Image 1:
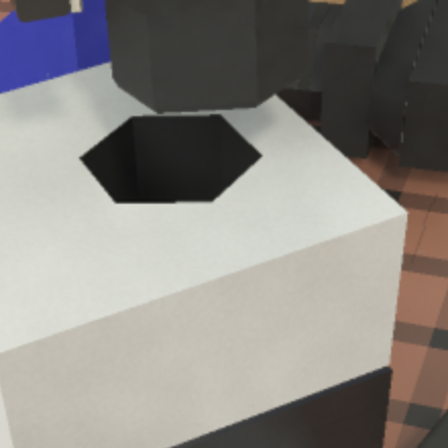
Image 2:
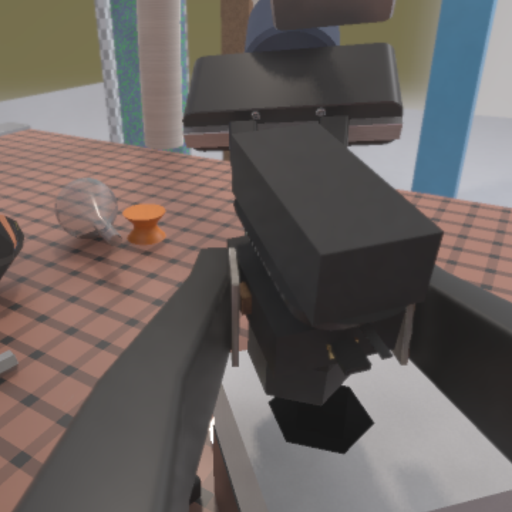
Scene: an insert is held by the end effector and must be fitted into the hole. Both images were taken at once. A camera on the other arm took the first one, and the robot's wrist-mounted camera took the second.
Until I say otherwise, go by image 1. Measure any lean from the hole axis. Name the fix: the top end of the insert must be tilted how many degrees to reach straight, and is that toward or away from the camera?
9 degrees toward the camera
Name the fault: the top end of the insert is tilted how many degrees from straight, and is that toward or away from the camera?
9 degrees away from the camera
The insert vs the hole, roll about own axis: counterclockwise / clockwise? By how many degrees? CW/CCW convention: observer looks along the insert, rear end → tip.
Counterclockwise, 1°
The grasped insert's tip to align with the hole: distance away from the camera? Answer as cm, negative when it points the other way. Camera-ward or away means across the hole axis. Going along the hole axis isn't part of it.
0.25
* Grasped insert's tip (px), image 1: (209, 81)
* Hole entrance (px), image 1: (170, 157)
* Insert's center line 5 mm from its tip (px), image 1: (207, 47)
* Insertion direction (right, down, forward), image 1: [0.08, 0.67, 0.74]
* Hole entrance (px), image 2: (319, 412)
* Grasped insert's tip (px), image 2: (299, 365)
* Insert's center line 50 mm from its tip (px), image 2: (315, 211)
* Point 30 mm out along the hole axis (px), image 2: (328, 324)
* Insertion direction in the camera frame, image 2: [0.01, 0.90, 0.44]
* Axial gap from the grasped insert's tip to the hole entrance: 1.39 cm
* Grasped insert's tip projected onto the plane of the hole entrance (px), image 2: (296, 403)
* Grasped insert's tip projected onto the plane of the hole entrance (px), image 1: (211, 163)
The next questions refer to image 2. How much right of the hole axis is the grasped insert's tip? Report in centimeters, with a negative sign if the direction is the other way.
-0.67
